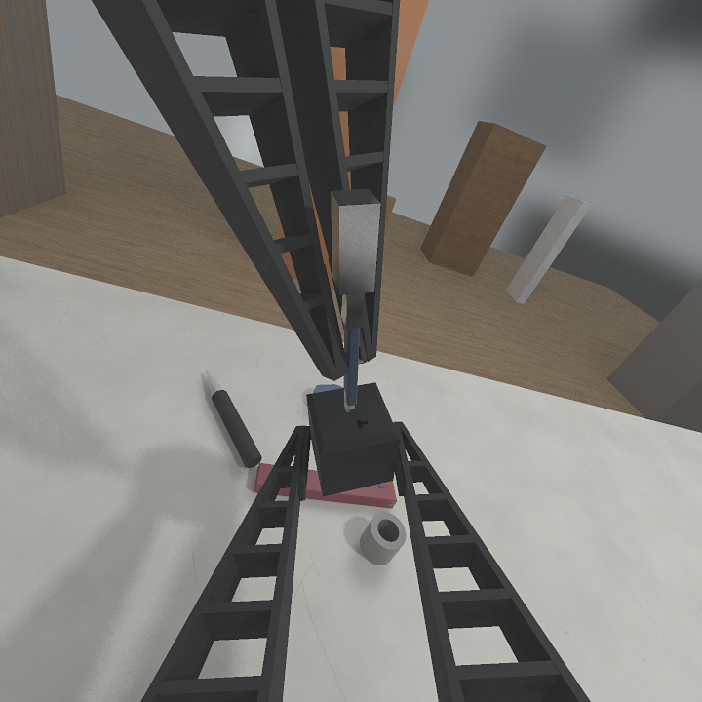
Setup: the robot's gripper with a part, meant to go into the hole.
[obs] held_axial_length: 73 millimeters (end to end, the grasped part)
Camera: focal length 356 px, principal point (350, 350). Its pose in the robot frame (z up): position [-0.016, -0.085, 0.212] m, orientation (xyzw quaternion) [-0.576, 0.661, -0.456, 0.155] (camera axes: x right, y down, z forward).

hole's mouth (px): (362, 423)
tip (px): (349, 408)
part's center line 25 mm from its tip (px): (351, 357)
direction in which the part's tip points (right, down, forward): [-0.02, 0.75, 0.66]
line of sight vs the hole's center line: 38 degrees
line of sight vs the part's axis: 40 degrees

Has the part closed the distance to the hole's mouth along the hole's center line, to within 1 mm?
no
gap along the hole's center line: 9 mm
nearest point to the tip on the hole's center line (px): (362, 407)
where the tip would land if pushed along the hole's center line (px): (349, 424)

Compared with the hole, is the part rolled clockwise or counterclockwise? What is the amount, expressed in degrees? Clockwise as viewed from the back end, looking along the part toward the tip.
Hard to tell from this view: probably between 25 degrees clockwise and 7 degrees counterclockwise. I'd look again from closer, or from another side.

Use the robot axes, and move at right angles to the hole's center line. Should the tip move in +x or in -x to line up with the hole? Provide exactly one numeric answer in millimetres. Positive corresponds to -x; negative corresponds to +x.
1

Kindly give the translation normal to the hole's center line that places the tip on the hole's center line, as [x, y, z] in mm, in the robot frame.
[-0.6, -4.5, 1.5]

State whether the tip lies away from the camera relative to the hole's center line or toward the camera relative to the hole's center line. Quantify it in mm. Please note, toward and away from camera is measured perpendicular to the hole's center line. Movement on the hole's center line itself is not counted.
1 mm toward

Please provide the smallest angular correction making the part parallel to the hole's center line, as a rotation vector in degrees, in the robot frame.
[0, 1, 0]

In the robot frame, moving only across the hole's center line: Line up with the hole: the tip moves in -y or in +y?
-y

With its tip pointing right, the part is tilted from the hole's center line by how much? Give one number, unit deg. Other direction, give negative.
0

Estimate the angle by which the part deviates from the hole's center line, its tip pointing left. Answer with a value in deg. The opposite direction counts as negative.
0

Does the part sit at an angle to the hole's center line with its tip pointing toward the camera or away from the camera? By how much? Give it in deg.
1 degree away

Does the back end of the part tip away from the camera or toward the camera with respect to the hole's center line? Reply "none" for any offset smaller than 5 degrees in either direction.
none
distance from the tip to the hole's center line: 5 mm
